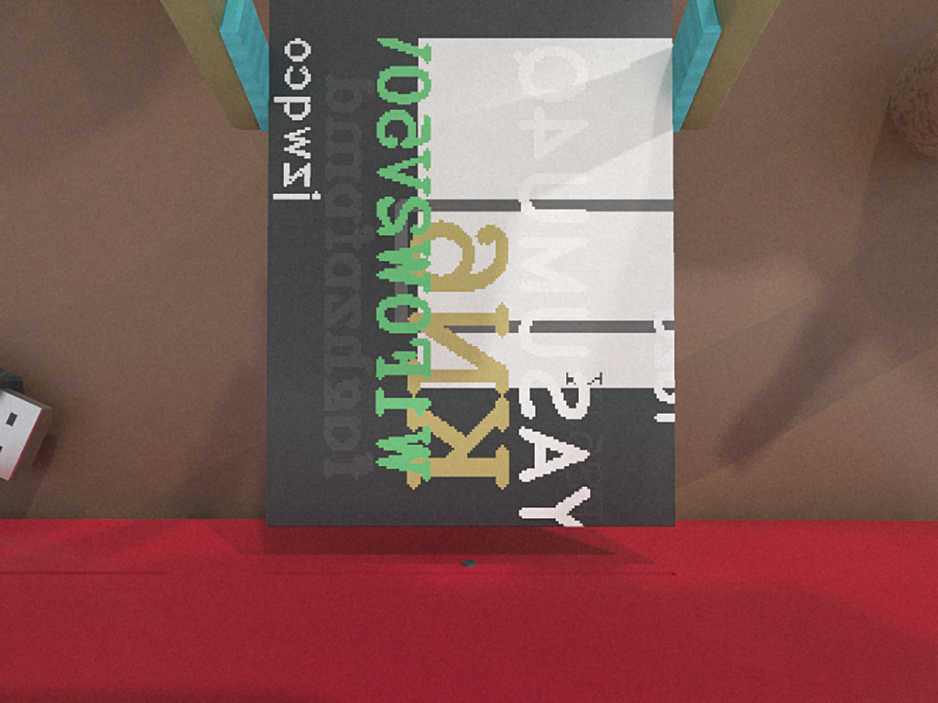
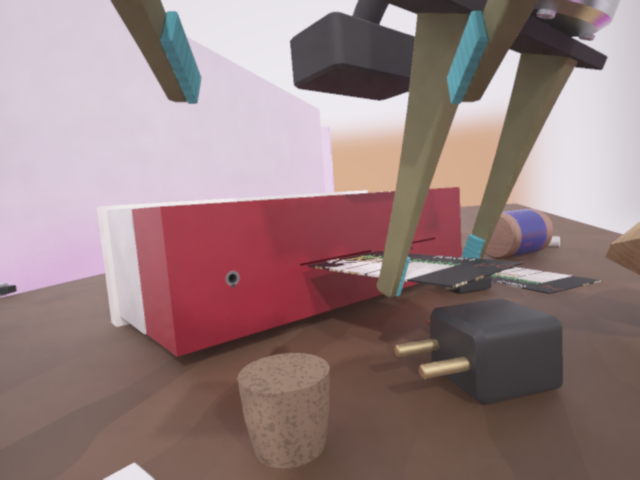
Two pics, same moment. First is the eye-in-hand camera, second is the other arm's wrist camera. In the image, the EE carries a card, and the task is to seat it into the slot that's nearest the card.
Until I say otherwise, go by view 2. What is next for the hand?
It's lined up and straight, so push it straight in.
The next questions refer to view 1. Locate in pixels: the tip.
[470, 526]
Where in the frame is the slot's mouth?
[469, 573]
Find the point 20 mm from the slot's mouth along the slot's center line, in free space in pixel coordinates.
[469, 421]
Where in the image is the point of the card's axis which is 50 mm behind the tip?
[470, 151]
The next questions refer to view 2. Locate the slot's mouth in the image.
[338, 257]
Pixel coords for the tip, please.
[345, 258]
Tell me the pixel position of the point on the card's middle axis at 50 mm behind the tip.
[418, 265]
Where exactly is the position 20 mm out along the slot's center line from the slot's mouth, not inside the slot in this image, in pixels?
[363, 260]
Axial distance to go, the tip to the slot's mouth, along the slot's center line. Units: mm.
6.2 mm
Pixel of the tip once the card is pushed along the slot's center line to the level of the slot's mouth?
[338, 257]
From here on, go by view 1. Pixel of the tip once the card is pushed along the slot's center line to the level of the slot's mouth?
[470, 573]
